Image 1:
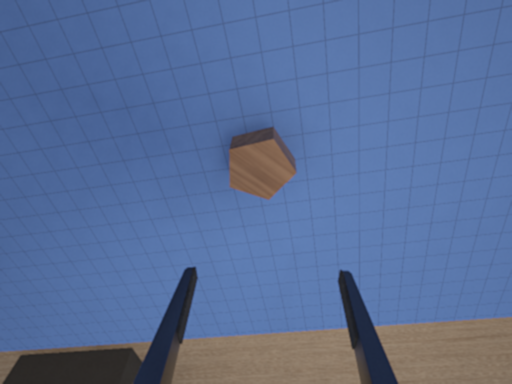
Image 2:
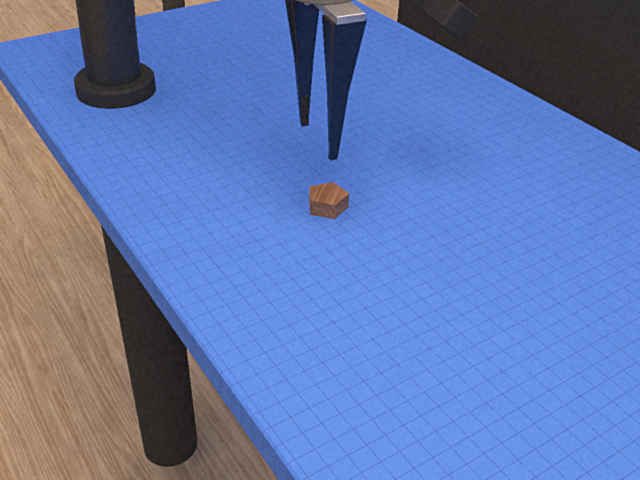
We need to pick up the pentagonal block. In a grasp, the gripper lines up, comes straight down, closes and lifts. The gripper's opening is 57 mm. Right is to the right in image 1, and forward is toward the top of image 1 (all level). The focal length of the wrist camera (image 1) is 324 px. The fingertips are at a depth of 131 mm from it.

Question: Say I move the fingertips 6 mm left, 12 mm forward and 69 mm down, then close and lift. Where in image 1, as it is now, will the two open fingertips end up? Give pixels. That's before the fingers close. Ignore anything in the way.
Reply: [207, 161] and [310, 162]

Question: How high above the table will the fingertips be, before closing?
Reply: 6 mm

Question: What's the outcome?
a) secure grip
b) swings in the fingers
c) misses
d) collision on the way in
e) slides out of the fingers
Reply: a

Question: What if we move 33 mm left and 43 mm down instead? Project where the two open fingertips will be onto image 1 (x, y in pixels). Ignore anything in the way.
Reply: [150, 206] and [259, 207]

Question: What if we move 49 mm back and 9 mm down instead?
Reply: [210, 323] and [321, 326]
